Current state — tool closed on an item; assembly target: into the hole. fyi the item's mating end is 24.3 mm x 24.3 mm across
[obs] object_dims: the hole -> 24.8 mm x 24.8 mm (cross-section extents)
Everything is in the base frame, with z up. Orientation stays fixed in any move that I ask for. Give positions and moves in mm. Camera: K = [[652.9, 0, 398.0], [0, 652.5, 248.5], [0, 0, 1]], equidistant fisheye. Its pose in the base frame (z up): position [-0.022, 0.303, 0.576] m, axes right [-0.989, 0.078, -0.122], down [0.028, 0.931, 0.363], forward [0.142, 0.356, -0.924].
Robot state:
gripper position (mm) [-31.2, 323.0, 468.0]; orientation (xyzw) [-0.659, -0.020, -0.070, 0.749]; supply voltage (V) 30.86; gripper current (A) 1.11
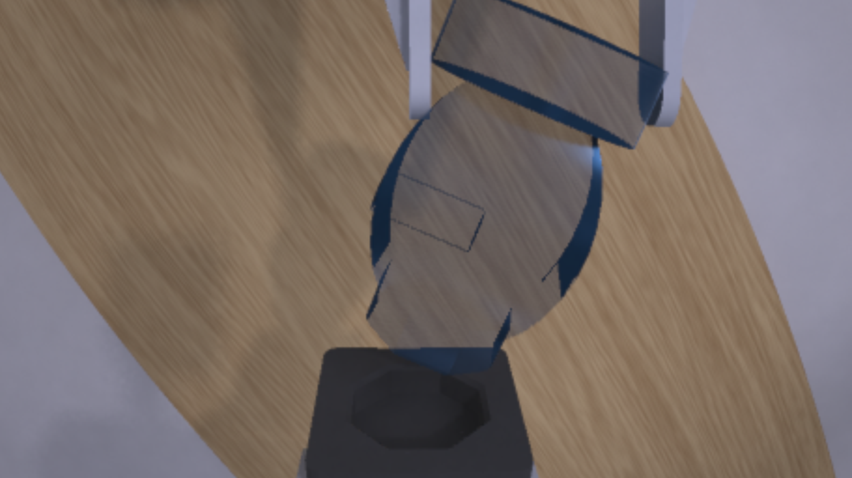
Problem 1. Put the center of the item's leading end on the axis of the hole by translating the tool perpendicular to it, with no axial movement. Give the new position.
[-29.6, 323.1, 473.2]
